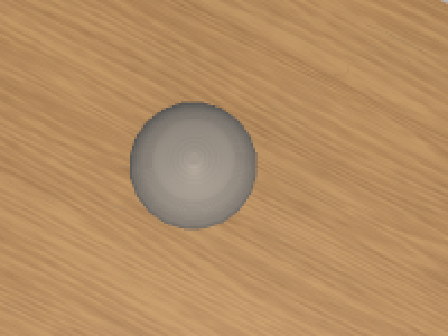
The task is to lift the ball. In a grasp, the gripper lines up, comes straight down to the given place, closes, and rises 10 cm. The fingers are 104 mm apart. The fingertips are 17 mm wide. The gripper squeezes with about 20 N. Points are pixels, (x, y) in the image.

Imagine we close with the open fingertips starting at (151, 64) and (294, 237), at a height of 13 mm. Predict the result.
It's held firmly, and lifts cleanly.
